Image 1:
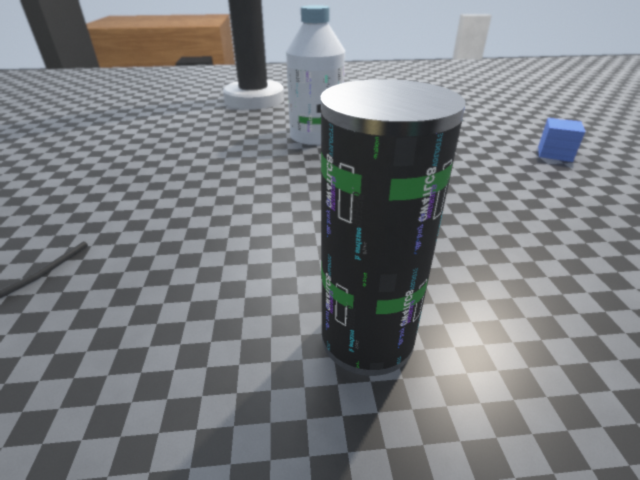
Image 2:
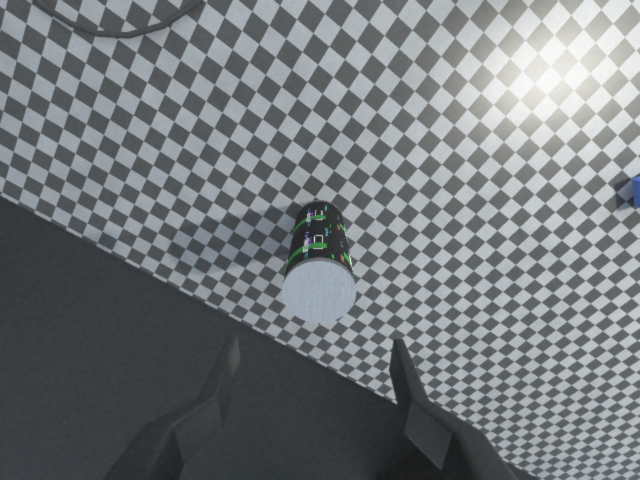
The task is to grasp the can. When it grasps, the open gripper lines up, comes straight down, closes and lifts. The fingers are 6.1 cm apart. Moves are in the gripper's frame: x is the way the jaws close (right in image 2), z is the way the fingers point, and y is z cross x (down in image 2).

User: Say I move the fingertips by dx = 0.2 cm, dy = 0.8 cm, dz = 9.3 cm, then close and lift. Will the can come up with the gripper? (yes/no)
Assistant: no

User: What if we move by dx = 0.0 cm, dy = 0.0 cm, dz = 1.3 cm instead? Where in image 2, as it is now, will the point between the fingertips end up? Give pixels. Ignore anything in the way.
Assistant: [315, 331]

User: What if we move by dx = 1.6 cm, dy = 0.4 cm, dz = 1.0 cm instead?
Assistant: [351, 344]

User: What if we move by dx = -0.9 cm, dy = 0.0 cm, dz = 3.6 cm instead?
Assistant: [299, 300]

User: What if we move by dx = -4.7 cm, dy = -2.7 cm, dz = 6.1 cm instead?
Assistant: [230, 229]

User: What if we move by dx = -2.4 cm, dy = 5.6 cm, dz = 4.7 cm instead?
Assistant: [276, 364]

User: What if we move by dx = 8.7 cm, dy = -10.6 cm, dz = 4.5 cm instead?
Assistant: [543, 67]

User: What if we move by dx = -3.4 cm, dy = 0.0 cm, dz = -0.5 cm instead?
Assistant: [228, 363]
